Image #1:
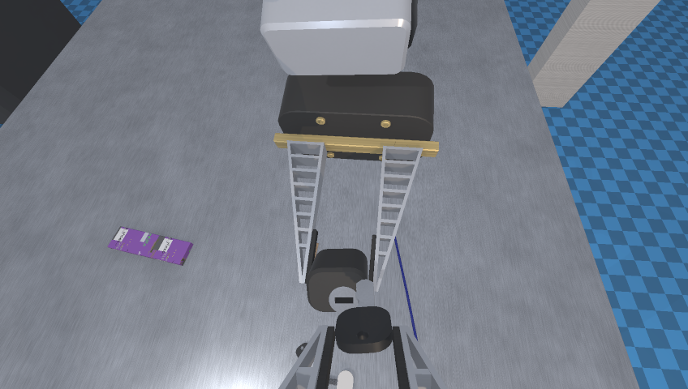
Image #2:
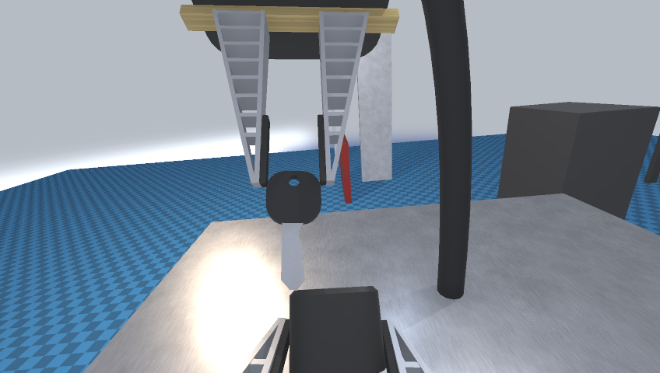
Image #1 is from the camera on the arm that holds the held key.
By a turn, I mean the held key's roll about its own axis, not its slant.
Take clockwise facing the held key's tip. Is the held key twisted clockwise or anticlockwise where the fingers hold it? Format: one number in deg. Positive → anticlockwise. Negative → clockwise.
-5
